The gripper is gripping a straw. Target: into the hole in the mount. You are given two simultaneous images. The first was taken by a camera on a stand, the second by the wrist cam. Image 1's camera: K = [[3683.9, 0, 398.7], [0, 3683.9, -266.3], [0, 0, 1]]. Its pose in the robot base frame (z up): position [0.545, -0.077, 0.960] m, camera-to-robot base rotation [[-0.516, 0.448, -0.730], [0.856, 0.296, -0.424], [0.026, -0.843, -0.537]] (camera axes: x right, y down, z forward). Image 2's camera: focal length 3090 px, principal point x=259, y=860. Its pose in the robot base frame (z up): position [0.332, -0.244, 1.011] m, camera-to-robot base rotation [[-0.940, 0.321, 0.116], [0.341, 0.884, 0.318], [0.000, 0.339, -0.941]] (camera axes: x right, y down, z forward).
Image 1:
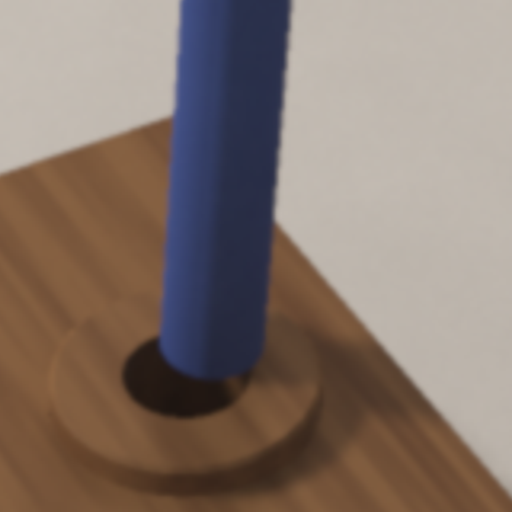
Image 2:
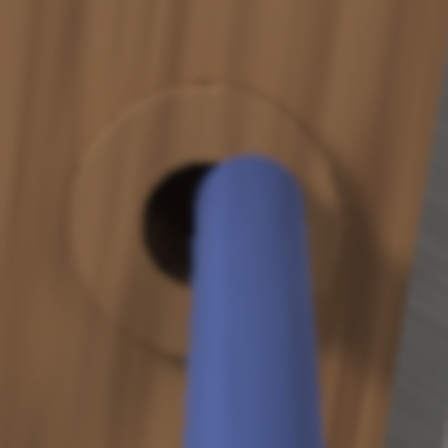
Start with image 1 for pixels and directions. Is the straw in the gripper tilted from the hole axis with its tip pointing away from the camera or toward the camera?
Away
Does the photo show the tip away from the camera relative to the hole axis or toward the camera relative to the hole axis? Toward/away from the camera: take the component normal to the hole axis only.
Away
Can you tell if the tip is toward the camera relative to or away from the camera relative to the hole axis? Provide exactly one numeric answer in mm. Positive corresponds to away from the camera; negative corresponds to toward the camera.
3.6
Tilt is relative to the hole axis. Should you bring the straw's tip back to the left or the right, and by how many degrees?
The right, 3°
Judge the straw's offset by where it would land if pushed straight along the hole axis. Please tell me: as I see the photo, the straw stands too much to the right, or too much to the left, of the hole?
Too much to the right
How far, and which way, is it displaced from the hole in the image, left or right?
2.2 mm right
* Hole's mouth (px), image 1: x=186, y=374
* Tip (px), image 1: x=212, y=341
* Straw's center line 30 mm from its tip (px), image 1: x=231, y=78
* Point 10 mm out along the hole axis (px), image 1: x=185, y=284
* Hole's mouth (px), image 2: x=205, y=226
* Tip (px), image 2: x=250, y=208
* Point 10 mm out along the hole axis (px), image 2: x=202, y=243
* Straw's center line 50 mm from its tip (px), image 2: x=252, y=365
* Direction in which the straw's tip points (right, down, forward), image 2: [-0.01, -0.41, 0.91]
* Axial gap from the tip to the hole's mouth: 0.5 mm
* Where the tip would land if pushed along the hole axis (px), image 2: x=250, y=207
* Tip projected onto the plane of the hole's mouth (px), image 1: x=212, y=345
